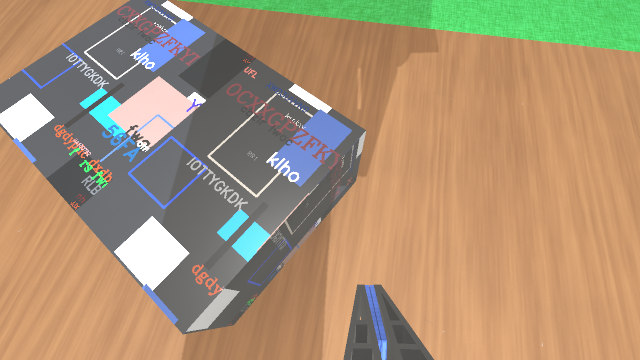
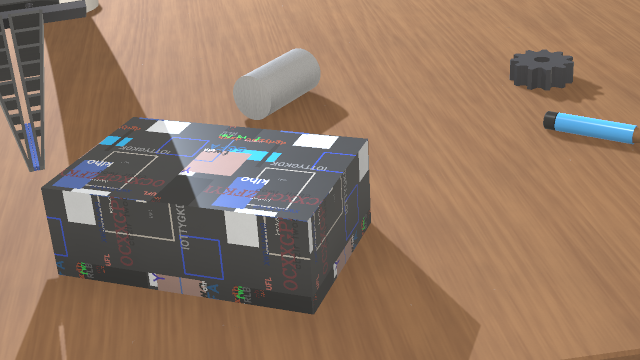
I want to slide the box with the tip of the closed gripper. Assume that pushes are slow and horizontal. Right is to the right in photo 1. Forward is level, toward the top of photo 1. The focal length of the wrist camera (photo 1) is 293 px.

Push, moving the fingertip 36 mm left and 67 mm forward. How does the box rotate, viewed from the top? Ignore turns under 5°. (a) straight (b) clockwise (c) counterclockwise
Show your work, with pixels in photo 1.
The push goes from (368, 294) to (291, 158).
In photo 1, it goes mostly up.
The center of mass is at (188, 145). Projected to the push's height, it's at (178, 134).
The push's line passes right of the center of mass.
Pushing up, right of the center of mass, turns it counterclockwise.
Answer: c

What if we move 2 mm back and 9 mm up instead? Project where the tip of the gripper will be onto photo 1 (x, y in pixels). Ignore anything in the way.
(371, 299)
